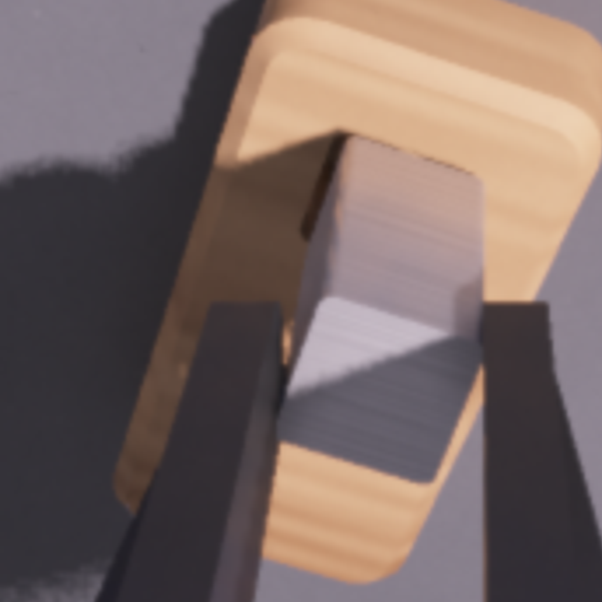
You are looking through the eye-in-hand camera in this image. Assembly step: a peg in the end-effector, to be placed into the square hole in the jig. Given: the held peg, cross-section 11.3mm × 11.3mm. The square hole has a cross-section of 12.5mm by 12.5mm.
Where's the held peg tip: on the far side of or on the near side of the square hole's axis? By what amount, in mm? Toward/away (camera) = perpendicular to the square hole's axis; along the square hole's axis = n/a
near side, 3.1 mm
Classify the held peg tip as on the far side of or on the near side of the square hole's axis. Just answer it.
near side
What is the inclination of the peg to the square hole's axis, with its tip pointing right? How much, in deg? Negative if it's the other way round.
-3
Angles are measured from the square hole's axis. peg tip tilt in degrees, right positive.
-3
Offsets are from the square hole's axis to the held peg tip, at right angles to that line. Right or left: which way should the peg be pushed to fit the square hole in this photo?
It should be pushed to the left.
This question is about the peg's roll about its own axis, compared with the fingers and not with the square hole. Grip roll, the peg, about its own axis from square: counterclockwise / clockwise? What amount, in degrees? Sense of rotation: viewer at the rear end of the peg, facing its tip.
clockwise, 20°
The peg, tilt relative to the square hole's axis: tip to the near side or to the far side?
far side
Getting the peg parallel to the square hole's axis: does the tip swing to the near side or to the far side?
near side
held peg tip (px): [394, 220]
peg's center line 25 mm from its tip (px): [381, 370]
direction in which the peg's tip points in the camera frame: [0.00, -0.41, 0.91]
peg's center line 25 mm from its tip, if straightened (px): [345, 454]
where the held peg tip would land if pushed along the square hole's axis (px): [402, 182]
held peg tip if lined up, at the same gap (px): [381, 247]
